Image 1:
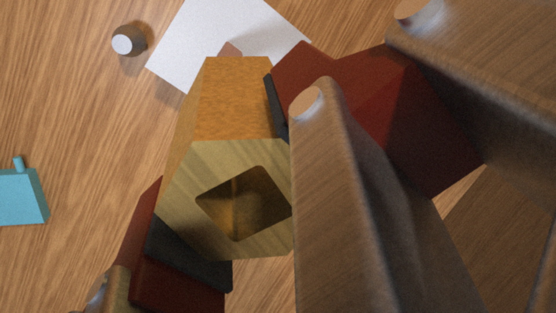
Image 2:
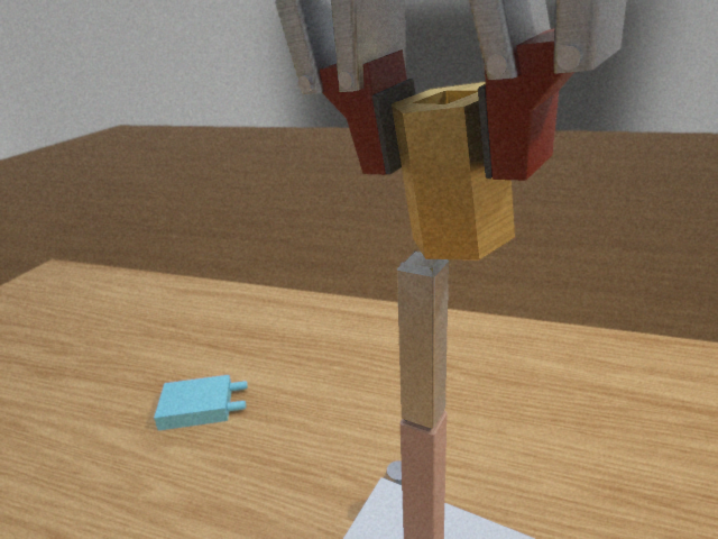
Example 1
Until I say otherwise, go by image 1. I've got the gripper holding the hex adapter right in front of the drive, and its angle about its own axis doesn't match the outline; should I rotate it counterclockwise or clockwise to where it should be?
Rotate it 23° counterclockwise.

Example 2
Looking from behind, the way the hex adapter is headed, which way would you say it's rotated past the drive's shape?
Clockwise.

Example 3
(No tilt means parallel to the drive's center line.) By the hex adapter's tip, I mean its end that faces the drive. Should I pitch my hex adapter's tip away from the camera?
Yes.

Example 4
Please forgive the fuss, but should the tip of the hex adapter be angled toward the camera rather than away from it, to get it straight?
No

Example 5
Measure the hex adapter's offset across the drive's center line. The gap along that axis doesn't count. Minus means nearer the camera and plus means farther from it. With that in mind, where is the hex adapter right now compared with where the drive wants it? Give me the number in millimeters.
-11.3 mm

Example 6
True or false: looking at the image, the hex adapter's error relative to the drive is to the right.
True
